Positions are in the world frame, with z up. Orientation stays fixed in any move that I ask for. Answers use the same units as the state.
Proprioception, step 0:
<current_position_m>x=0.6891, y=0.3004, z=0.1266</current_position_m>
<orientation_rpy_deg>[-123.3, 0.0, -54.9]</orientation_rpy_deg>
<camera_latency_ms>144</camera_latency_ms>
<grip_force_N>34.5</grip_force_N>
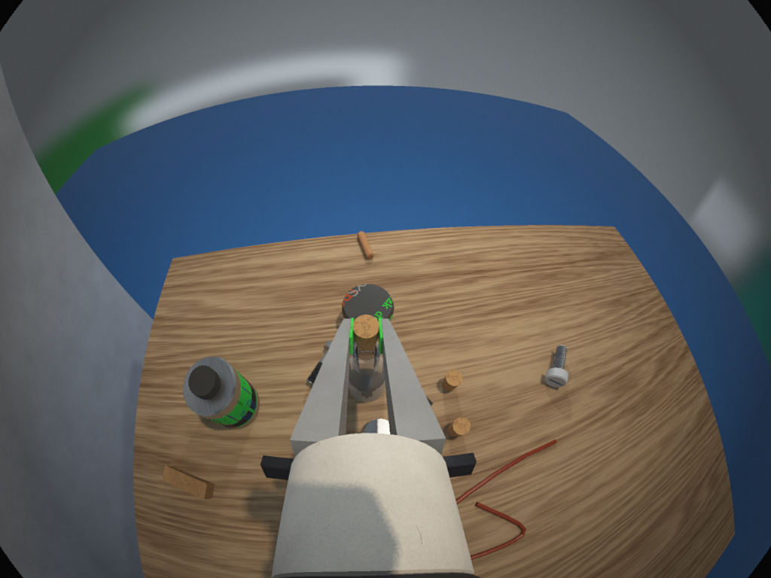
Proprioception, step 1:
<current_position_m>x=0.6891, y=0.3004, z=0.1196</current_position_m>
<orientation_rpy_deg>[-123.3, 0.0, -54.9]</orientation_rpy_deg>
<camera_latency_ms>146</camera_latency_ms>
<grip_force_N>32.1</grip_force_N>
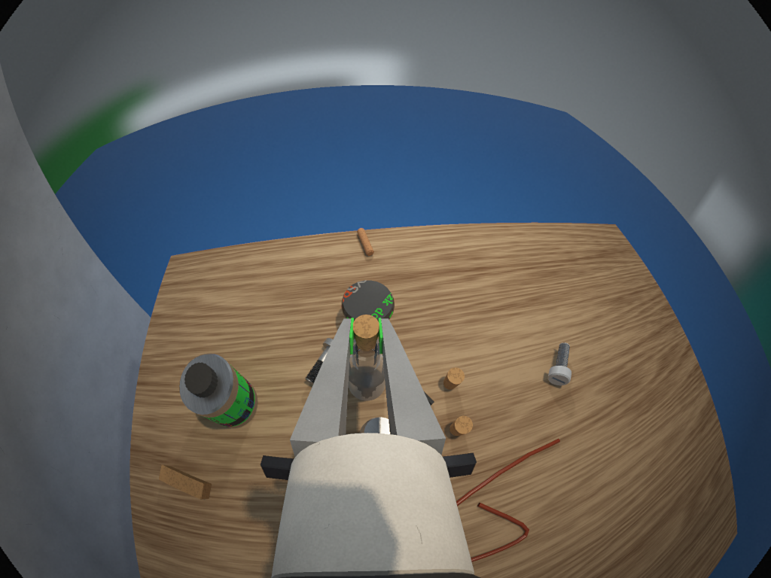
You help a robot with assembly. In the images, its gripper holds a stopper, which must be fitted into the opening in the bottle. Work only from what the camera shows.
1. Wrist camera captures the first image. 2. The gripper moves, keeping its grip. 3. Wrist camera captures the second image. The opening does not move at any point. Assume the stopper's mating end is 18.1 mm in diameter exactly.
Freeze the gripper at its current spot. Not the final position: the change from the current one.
x=0.0000, y=0.0000, z=0.0000
